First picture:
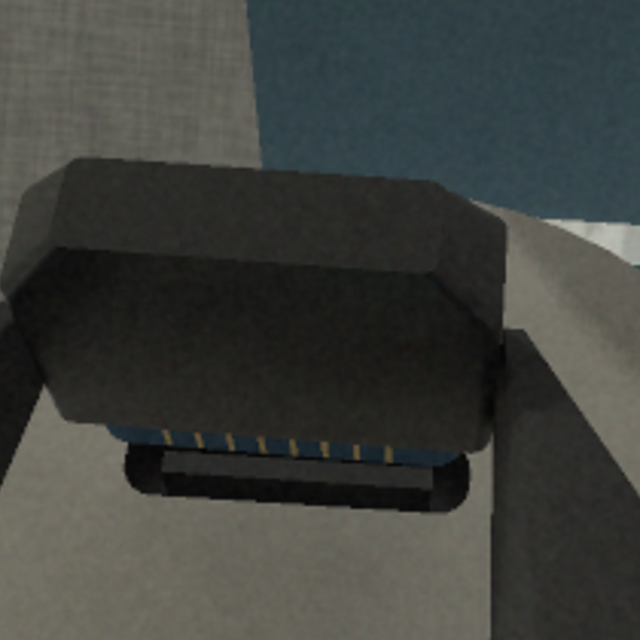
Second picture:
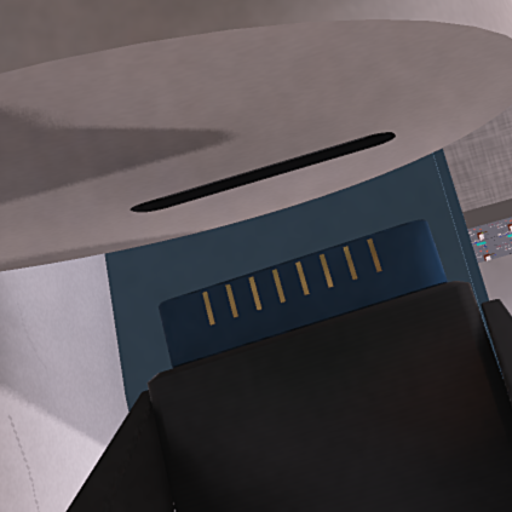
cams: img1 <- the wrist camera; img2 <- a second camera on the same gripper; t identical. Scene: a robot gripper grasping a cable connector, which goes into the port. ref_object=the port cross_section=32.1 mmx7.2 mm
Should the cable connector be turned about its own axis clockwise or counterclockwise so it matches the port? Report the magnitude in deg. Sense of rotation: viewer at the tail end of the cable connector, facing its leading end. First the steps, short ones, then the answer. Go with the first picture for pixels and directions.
Across its leading end, its midline runs from (106, 405) to (464, 432)
Matched to the port, that would run from (105, 410) to (464, 427)
So it's rolled about 2° clockwise
=> Counterclockwise, 2 deg

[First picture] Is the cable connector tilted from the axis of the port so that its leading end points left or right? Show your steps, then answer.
Leading end at (284, 418)
30 mm back along its center line: (255, 253)
If it were straight, that would be at (273, 248)
The difference has a component of 18.3 px left
At about 13.97 px/mm, that's 18.3 / 13.97 = 1.3 mm
Its tail end leans asin(1.3 / 30) = 2° that way, so its leading end points right
=> Right
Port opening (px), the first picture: (297, 466)
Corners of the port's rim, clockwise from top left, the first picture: (131, 418), (471, 441), (468, 515), (118, 493)
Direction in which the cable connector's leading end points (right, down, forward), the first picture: [0.00, 0.59, 0.81]
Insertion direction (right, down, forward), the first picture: [-0.04, 0.60, 0.80]
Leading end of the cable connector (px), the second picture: (291, 263)
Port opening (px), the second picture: (261, 174)
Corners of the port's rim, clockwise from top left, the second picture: (121, 209), (390, 128), (398, 139), (146, 214)
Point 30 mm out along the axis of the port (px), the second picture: (327, 447)
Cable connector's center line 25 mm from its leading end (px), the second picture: (358, 501)
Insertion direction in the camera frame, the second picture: [-0.24, -0.93, 0.29]
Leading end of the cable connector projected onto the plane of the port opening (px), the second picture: (269, 171)
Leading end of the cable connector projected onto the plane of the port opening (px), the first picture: (287, 465)
